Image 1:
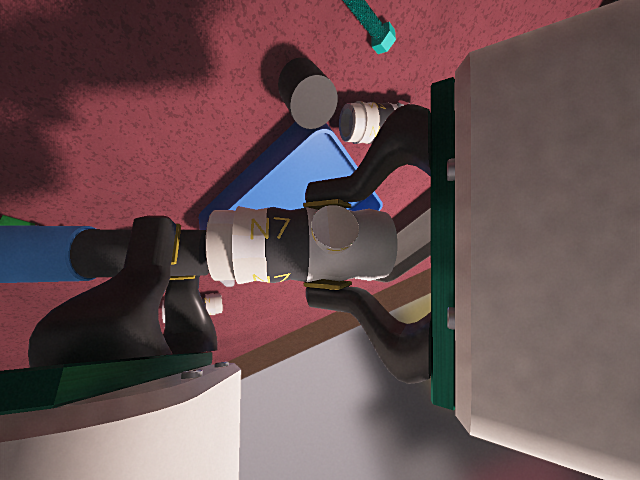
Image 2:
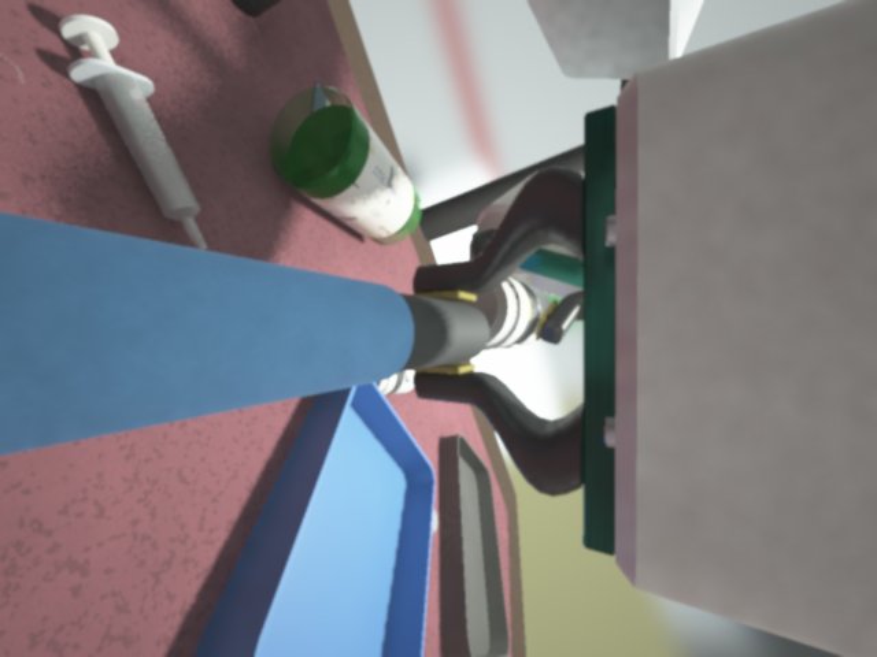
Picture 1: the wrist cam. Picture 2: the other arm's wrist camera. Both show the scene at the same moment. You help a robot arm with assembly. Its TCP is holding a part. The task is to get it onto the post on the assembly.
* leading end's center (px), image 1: [215, 245]
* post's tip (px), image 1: [206, 252]
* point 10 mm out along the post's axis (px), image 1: [233, 252]
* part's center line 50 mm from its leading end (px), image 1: [350, 244]
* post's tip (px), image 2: [462, 332]
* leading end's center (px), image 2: [470, 308]
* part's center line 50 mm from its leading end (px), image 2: [517, 315]
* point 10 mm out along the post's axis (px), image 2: [475, 332]
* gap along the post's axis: 5.3 mm
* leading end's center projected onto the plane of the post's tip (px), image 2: [462, 307]
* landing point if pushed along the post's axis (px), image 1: [200, 245]
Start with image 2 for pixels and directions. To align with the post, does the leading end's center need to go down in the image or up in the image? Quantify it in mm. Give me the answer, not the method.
down, 7.7 mm
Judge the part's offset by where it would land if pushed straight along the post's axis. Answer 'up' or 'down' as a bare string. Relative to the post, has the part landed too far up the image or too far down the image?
up
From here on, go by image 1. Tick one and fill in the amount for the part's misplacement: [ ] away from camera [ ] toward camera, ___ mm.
Toward camera, 7.2 mm
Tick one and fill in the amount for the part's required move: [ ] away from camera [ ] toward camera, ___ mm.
Away from camera, 7.2 mm
